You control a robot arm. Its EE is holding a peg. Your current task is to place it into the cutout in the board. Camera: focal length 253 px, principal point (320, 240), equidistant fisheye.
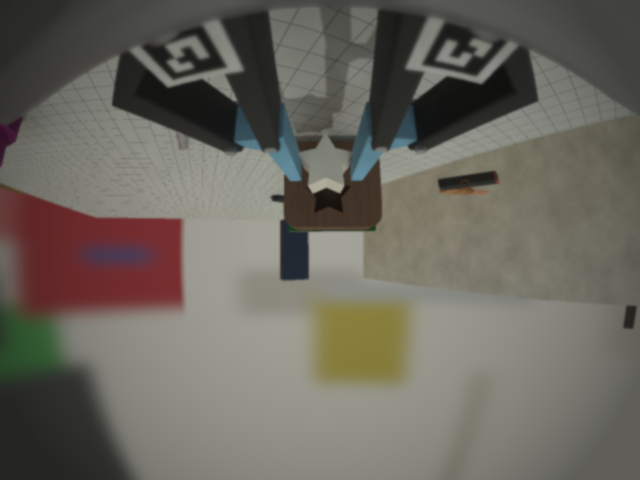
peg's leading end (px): (326, 174)
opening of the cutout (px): (328, 193)
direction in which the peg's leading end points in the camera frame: [0.03, -0.09, 1.00]
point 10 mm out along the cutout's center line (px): (328, 190)
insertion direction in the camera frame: [0.03, 0.04, 1.00]
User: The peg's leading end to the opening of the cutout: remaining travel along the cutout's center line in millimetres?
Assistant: Hard to tell from nearly end-on: roughly 10 to 31 mm. A side view would settle it.
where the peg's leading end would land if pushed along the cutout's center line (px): (326, 183)
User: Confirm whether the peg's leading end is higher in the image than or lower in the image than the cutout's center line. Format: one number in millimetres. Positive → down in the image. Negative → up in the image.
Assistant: -8.2
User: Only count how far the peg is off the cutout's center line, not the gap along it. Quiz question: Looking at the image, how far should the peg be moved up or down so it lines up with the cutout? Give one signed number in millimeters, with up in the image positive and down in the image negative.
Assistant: -8.2 mm
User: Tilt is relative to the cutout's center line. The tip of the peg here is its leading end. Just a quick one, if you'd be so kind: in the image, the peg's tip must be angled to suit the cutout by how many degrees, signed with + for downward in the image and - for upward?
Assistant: +7°
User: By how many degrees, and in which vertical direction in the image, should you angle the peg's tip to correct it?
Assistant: 7° down
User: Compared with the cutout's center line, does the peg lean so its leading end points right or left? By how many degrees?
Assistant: 0°
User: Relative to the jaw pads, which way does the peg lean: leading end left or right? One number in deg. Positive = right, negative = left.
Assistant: 0
